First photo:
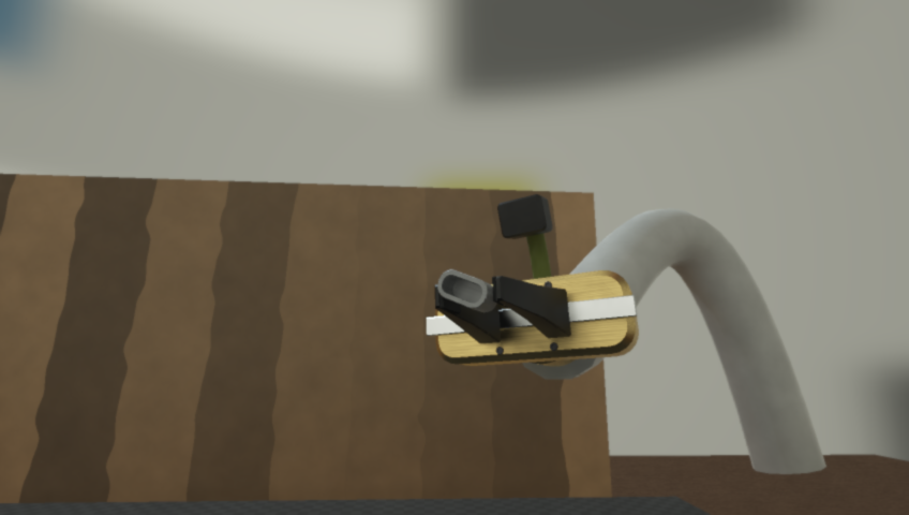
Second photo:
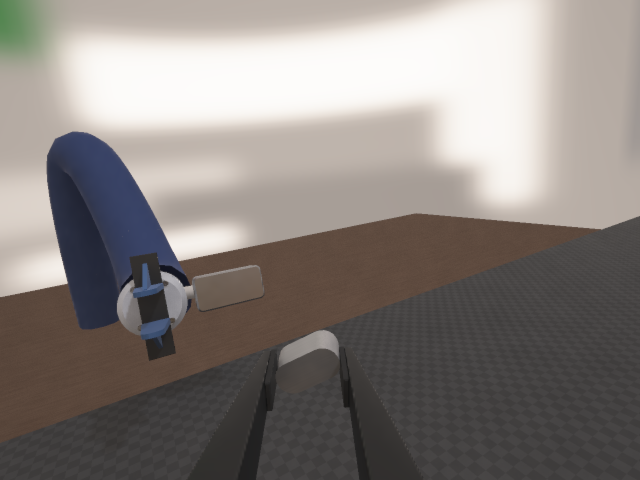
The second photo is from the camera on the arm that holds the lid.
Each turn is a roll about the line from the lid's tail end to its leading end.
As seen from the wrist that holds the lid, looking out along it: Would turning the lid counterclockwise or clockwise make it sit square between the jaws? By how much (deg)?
clockwise, 26.3 deg

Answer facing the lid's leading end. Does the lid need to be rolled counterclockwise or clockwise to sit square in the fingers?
counterclockwise
